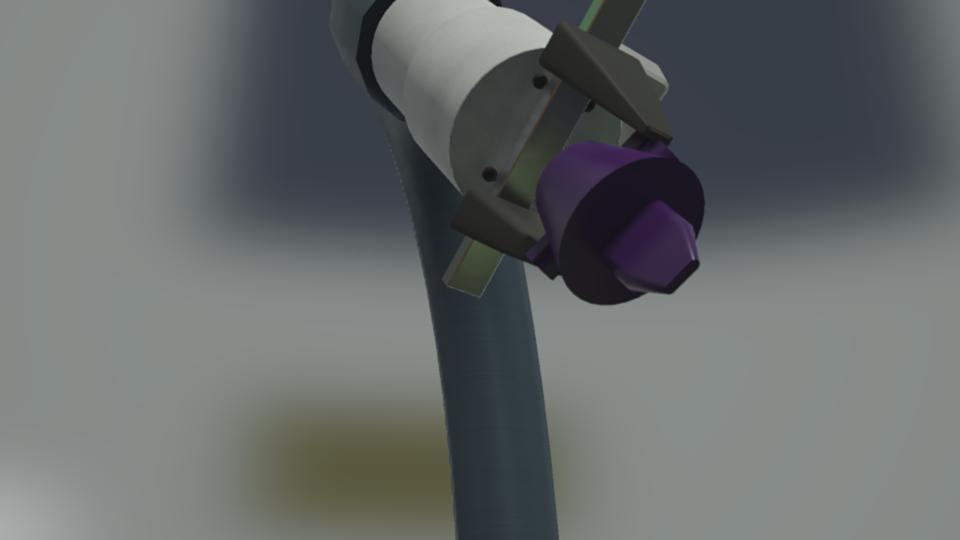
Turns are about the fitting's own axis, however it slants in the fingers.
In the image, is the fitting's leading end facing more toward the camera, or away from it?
toward
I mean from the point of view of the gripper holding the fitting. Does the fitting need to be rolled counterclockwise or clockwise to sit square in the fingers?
clockwise
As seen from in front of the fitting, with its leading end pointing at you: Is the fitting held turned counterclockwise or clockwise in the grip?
clockwise
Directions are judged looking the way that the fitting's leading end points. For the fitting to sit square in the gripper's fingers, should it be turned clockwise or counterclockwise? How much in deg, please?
18° clockwise
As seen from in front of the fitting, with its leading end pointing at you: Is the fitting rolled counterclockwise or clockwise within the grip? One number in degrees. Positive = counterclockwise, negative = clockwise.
-18
